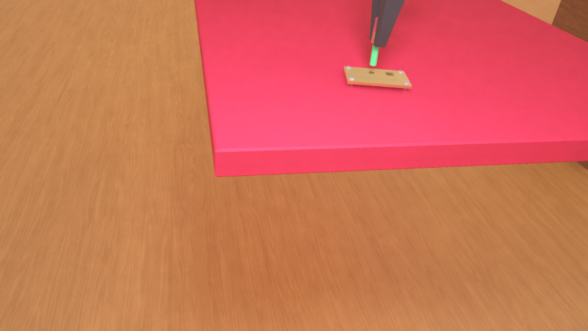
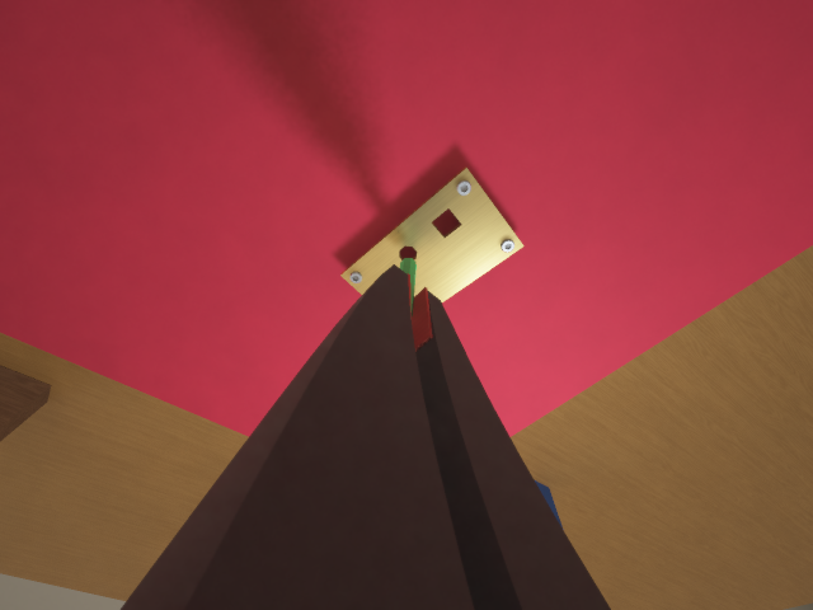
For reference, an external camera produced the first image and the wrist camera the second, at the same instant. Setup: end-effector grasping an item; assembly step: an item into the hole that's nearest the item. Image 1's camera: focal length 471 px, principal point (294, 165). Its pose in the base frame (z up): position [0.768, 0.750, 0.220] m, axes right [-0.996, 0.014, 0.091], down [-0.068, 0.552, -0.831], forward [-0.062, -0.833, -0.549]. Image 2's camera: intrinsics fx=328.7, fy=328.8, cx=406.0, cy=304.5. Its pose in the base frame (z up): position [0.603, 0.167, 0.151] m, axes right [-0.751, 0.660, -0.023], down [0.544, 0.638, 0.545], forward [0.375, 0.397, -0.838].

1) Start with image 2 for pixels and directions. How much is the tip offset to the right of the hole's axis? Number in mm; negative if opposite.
+0.5
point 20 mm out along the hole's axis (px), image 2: (407, 274)
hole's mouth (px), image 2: (407, 254)
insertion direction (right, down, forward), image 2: [0.02, -0.55, 0.84]
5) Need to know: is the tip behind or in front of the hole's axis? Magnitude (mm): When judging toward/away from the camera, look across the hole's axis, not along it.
0.5 mm behind
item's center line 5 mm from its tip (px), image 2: (407, 269)
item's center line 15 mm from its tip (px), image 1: (374, 52)
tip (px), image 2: (408, 264)
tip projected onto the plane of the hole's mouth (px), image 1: (371, 72)
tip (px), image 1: (372, 65)
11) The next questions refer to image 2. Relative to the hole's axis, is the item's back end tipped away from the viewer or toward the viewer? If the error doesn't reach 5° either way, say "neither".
neither
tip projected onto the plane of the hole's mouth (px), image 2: (408, 255)
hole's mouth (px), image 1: (371, 72)
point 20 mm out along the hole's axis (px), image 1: (374, 56)
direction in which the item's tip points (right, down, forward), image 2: [0.06, -0.55, 0.83]
